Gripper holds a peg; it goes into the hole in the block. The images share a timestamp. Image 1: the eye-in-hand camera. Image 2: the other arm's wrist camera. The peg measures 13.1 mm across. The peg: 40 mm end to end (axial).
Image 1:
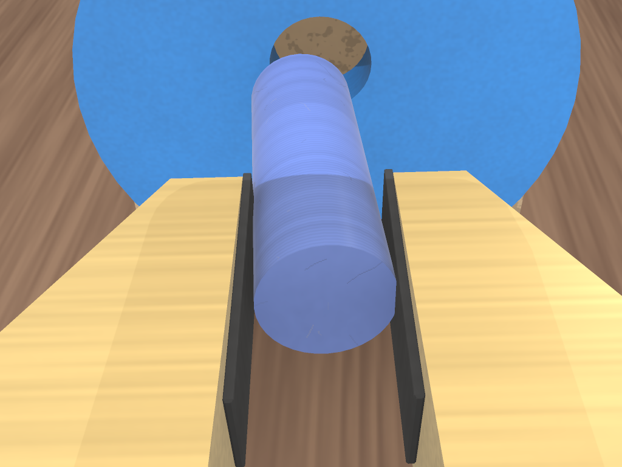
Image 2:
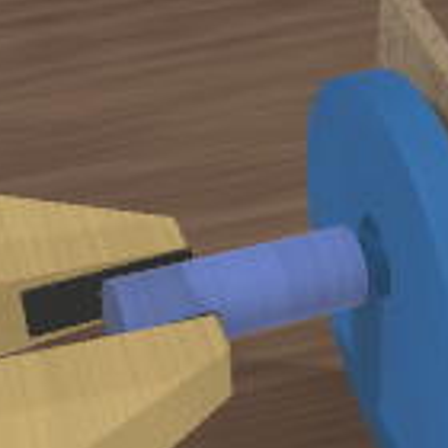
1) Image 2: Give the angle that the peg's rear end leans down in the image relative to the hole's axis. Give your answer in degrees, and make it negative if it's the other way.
+0.7
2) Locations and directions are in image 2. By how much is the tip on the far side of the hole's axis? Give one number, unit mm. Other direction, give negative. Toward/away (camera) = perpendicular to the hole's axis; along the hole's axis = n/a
+4.4
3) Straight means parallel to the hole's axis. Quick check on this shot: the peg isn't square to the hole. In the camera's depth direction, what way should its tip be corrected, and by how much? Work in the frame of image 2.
Toward the camera, 6.7°
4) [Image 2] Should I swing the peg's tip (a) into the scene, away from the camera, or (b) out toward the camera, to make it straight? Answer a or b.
b
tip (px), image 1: (300, 100)
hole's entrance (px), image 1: (320, 64)
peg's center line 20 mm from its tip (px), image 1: (311, 182)
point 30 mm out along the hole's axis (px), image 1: (318, 208)
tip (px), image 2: (349, 265)
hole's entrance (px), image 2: (375, 256)
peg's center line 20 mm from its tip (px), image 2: (234, 293)
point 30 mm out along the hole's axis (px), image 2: (193, 298)
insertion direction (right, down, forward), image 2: [0.96, -0.18, 0.23]
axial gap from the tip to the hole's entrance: 3.2 mm
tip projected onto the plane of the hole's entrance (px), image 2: (368, 260)
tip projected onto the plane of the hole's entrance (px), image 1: (301, 87)
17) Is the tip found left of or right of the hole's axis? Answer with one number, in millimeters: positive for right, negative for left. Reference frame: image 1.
-2.5
